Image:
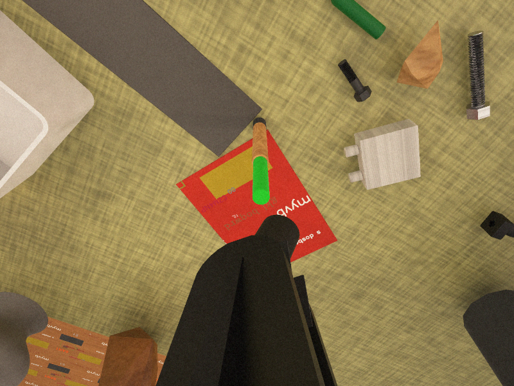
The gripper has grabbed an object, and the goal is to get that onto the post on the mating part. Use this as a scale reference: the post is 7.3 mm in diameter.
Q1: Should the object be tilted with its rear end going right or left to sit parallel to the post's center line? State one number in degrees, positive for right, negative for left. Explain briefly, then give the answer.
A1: Leading end at (280, 231)
10 mm back along its center line: (271, 249)
If it were straight, that would be at (282, 250)
The difference has a component of 11.4 px left
At about 3.21 px/mm, that's 11.4 / 3.21 = 3.6 mm
Its rear end leans asin(3.6 / 10) = 21° that way, so its leading end points right
Answer: 21

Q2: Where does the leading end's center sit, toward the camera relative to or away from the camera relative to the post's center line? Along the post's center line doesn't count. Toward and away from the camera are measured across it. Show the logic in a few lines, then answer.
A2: Leading end at (280, 231), post at (261, 197)
Gap along the axis ≈ 27.9 mm
Pushed straight on, it lands at (276, 191)
Its miss has a component of 5.3 px toward the camera
Scale that way ≈ 2.1 px/mm
Offset = 5.3 / 2.1 = 2.5 mm
Answer: toward

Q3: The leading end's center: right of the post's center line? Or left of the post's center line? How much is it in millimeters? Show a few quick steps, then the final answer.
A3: Leading end at (280, 231), post at (261, 197)
Gap along the axis ≈ 27.9 mm
Pushed straight on, it lands at (276, 191)
Its miss has a component of 15.6 px right
Scale that way ≈ 2.41 px/mm
Offset = 15.6 / 2.41 = 6.5 mm
Answer: right, 6.5 mm

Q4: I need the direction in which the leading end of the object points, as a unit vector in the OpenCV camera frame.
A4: [0.36, -0.47, 0.81]

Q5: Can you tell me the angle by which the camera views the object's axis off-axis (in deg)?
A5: 39°
